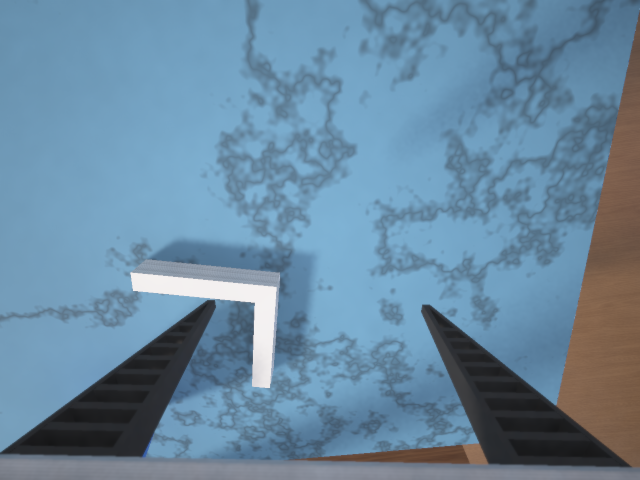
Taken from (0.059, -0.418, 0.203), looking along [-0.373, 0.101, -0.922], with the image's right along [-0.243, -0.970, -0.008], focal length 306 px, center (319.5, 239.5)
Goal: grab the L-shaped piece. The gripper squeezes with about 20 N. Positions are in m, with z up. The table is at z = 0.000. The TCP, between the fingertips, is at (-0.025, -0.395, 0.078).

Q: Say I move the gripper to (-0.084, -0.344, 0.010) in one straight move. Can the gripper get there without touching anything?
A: Yes.

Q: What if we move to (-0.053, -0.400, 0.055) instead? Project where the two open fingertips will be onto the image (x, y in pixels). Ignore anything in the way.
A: (252, 317) and (423, 321)

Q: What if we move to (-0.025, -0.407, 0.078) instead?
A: (239, 298) and (447, 302)
